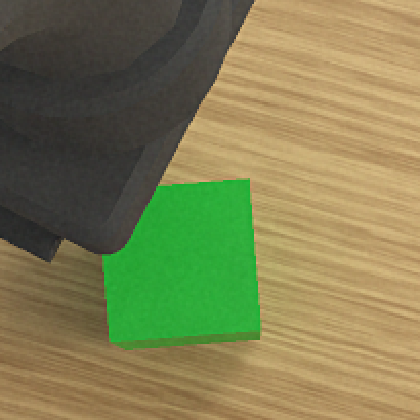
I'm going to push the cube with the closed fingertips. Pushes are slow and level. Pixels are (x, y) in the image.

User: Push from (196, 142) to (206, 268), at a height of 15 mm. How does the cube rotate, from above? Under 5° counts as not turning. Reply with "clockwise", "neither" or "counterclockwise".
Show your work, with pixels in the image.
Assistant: In the image, it goes mostly down.
The center of mass is at (183, 269). Projected to the push's height, it's at (185, 273).
The push's line passes right of the center of mass.
Pushing down, right of the center of mass, turns it clockwise.
Answer: clockwise
